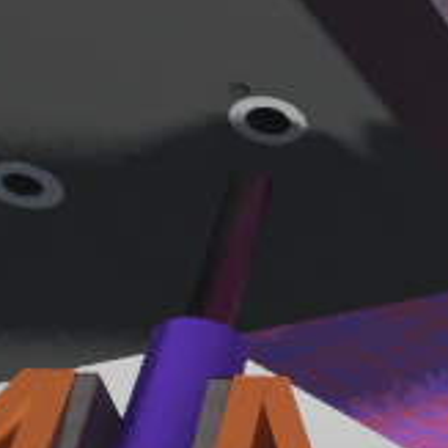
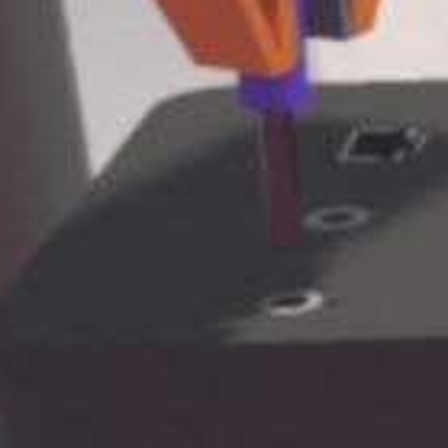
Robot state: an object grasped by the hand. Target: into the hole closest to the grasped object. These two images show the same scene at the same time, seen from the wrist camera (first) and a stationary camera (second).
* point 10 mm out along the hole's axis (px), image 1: (247, 204)
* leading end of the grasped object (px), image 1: (253, 177)
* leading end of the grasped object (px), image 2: (285, 245)

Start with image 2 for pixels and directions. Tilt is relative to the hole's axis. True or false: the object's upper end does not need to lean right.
true

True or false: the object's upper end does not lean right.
false
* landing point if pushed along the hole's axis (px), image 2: (294, 304)
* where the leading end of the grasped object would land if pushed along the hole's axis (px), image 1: (268, 116)
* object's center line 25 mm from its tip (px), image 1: (176, 422)
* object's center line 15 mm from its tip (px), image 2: (276, 125)
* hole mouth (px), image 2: (290, 302)
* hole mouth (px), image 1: (268, 120)

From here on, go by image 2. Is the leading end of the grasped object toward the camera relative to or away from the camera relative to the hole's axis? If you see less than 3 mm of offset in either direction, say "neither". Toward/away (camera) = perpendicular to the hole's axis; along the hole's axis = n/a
neither

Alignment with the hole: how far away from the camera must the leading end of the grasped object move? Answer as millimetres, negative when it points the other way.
0.6

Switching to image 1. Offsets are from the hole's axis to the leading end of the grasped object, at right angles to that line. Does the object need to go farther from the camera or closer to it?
Farther from the camera, by 0.8 mm.

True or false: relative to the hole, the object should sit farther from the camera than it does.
True
